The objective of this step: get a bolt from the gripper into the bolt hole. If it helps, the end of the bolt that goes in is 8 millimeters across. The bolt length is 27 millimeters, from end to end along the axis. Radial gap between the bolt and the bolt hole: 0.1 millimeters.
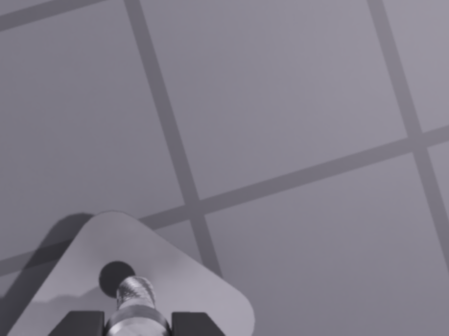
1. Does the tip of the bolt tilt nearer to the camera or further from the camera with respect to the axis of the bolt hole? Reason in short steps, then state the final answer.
If it were straight, the bolt would be seen about 16° from end-on
It's seen about 21° from end-on
Its back end leans 21 - 16 = 5° further from the camera, so its tip points nearer to the camera
Answer: nearer
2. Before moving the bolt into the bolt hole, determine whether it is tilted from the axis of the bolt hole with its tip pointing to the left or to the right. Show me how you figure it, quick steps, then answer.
Tip at [135, 292]
10 mm back along its center line: [136, 312]
If it were straight, that would be at [135, 307]
The difference has a component of 1.5 px to the right
At about 5.11 px/mm, that's 1.5 / 5.11 = 0.3 mm
Its back end leans asin(0.3 / 10) = 2° that way, so its tip points to the left
Answer: left
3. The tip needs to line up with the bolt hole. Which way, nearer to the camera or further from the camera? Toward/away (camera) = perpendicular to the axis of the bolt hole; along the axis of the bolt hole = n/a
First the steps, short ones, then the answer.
Tip at [135, 292], bolt hole at [117, 279]
Gap along the axis ≈ 4.0 mm
Pushed straight in, it lands at [135, 287]
Its miss has a component of 6.6 px further from the camera
Scale that way ≈ 4.6 px/mm
Offset = 6.6 / 4.6 = 1.4 mm
Answer: nearer
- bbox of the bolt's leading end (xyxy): [117, 275, 153, 310]
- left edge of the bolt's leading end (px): [117, 291]
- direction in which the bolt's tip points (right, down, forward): [-0.04, -0.09, 1.00]
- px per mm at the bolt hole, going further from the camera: 4.6
